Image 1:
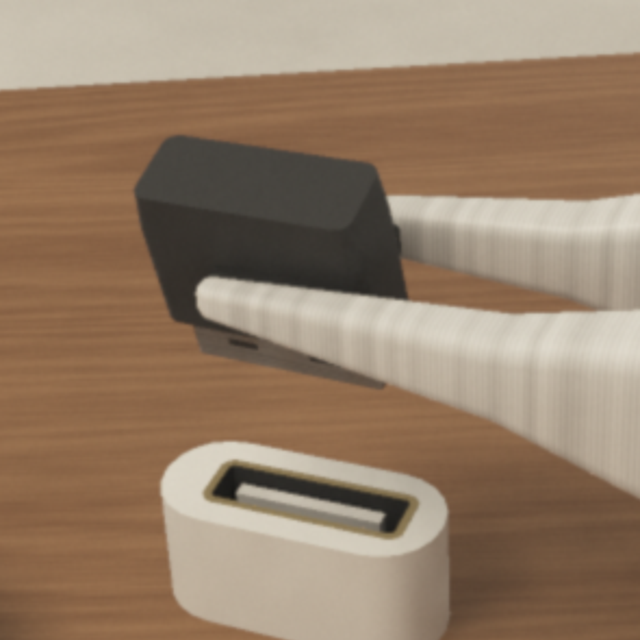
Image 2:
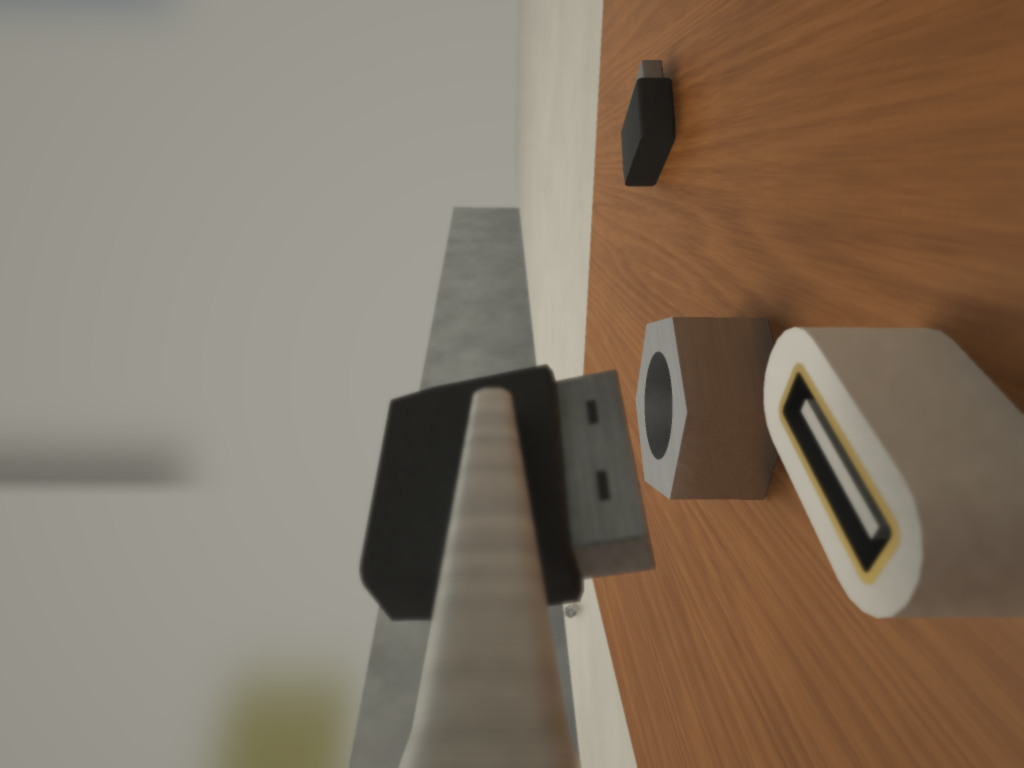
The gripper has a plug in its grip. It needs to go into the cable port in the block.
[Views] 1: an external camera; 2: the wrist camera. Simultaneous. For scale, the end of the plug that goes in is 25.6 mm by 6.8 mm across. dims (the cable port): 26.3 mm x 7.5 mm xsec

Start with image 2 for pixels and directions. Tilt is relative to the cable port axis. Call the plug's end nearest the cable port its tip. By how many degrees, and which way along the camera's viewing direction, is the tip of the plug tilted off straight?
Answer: 13° toward the camera
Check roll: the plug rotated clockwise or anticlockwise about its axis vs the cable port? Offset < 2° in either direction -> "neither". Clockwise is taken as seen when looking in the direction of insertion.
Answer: clockwise
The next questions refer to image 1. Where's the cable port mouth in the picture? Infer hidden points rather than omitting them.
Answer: x=309, y=498
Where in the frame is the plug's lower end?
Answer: x=299, y=352
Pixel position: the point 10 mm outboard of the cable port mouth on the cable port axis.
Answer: x=305, y=438
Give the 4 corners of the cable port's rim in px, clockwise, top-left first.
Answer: x=230, y=464, x=412, y=501, x=393, y=535, x=208, y=495
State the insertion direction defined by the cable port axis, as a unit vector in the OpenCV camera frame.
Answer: [0.10, 0.85, 0.52]
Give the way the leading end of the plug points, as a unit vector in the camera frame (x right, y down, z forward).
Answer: [0.24, 0.67, 0.70]
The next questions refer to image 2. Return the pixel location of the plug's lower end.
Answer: x=634, y=459
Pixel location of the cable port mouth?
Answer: x=828, y=462
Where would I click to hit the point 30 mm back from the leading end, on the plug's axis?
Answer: x=396, y=500
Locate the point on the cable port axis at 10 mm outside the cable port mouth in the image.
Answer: x=745, y=462
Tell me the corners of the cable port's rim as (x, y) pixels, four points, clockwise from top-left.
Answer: x=798, y=369, x=894, y=533, x=866, y=576, x=781, y=411
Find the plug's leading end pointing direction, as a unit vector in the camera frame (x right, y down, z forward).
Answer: [0.97, -0.19, -0.17]
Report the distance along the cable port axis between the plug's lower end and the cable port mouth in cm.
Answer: 2.3 cm
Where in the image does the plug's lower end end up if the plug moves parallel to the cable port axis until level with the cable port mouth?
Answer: x=829, y=460
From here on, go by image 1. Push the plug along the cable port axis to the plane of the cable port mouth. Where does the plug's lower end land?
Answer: x=309, y=497
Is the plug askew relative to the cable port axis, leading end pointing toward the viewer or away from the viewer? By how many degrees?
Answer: away, 14°
